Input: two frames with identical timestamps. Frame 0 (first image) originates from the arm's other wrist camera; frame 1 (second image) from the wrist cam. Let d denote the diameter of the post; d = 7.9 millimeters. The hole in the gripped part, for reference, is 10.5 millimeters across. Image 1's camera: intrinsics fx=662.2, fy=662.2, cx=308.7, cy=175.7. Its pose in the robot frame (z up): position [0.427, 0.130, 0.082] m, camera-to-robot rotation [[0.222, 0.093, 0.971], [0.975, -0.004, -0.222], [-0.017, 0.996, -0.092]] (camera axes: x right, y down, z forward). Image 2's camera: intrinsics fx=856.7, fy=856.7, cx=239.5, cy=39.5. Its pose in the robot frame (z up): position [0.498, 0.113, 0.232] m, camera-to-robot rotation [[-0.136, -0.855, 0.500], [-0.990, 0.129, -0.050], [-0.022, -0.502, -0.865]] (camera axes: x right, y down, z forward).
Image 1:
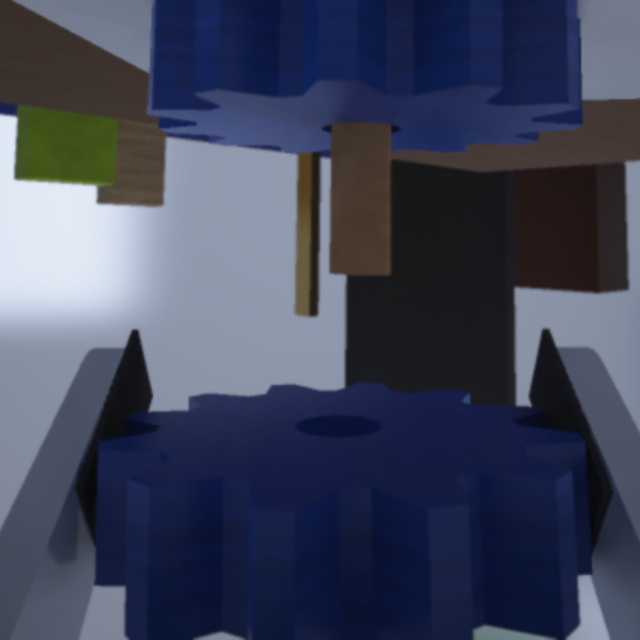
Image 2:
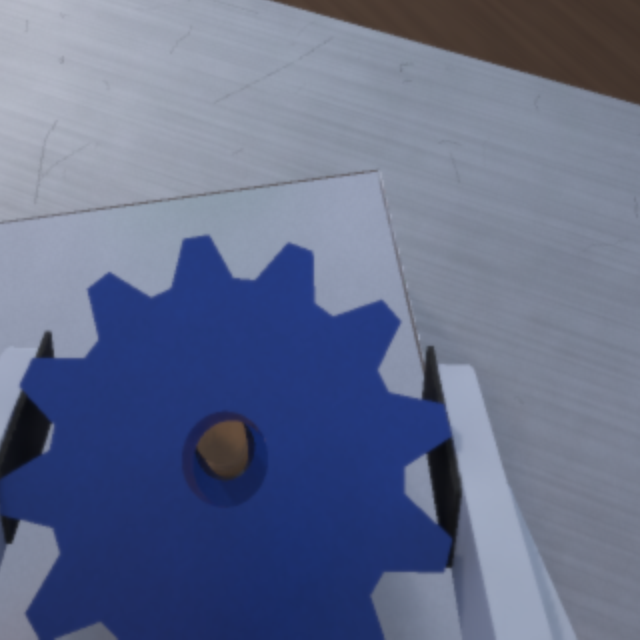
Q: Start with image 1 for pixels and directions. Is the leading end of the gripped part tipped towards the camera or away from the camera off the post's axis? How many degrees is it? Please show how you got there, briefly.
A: Leading end at (338, 425)
10 mm back along its center line: (339, 513)
If it were straight, that would be at (337, 512)
The difference has a component of 1.0 px towards the camera
At about 3.5 px/mm, that's 1.0 / 3.5 = 0.3 mm
Its rear end leans asin(0.3 / 10) = 2° that way, so its leading end points away from the camera
So: Away, 2°
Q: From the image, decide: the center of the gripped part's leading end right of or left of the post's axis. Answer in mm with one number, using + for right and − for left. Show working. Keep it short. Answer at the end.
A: Leading end at (338, 425), post at (359, 273)
Gap along the axis ≈ 17.8 mm
Pushed straight on, it lands at (340, 275)
Its miss has a component of 19.3 px left
Scale that way ≈ 7.96 px/mm
Offset = 19.3 / 7.96 = 2.4 mm
So: -2.4
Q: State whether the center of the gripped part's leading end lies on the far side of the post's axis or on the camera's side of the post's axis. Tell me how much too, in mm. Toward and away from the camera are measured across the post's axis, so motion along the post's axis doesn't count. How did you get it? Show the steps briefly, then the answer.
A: Leading end at (338, 425), post at (359, 273)
Gap along the axis ≈ 17.8 mm
Pushed straight on, it lands at (340, 275)
Its miss has a component of 2.1 px towards the camera
Scale that way ≈ 0.44 px/mm
Offset = 2.1 / 0.44 = 4.8 mm
So: Camera's side, 4.8 mm
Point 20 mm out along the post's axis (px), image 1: (358, 432)
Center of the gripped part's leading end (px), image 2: (231, 463)
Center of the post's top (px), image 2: (220, 436)
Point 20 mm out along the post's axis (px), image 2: (214, 420)
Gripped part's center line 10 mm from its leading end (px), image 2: (226, 459)
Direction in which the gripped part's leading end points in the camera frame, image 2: [0.05, 0.48, 0.88]
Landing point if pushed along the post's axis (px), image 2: (235, 471)
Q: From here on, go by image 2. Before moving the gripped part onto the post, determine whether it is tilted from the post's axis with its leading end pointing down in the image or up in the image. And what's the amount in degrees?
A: Up, 2°
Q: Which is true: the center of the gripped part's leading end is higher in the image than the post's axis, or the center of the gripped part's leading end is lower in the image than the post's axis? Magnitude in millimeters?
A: Lower, 5.0 mm
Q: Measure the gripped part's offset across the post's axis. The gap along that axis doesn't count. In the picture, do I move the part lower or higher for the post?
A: Move it higher in the picture.
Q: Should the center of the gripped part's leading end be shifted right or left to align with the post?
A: Left
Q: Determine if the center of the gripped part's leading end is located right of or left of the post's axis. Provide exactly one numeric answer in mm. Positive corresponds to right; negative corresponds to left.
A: 2.3
